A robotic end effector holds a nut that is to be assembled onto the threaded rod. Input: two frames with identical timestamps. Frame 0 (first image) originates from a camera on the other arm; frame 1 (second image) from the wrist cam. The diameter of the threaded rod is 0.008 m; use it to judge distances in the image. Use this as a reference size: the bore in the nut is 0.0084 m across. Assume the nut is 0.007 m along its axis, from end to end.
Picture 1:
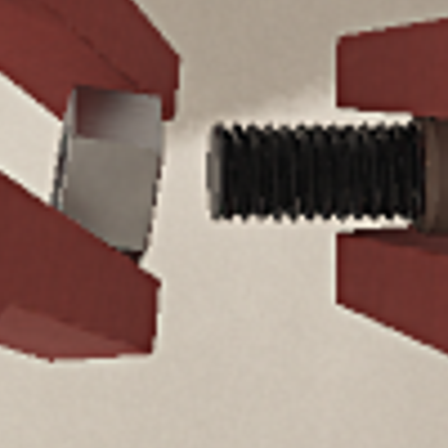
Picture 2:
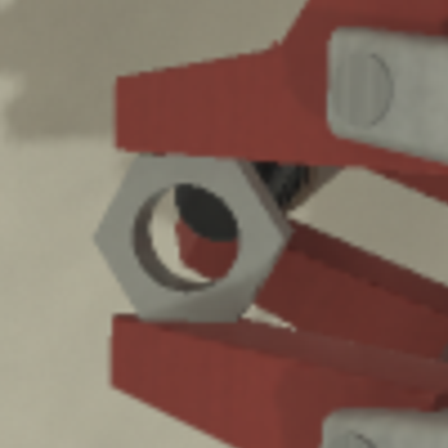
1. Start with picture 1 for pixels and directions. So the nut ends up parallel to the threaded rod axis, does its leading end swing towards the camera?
yes
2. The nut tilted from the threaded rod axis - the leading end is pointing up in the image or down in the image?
down
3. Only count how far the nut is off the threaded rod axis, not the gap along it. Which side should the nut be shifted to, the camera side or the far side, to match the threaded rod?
The far side, 0.7 mm.
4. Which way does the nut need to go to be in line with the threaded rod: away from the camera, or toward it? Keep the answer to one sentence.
It needs to go away from the camera.
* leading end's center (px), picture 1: (146, 192)
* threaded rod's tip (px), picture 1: (212, 172)
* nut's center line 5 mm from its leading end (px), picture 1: (82, 182)
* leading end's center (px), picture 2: (201, 230)
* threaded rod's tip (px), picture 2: (217, 198)
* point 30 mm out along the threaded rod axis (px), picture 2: (91, 283)
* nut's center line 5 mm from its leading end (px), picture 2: (189, 236)
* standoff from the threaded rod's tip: 5.3 mm
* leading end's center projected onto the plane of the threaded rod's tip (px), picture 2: (218, 217)
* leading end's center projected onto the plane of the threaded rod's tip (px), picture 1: (213, 192)
